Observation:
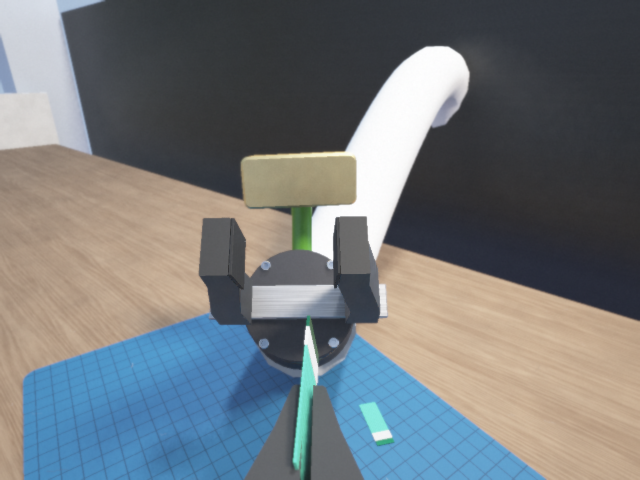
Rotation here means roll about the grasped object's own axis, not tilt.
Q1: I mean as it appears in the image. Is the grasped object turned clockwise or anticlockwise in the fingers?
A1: anticlockwise
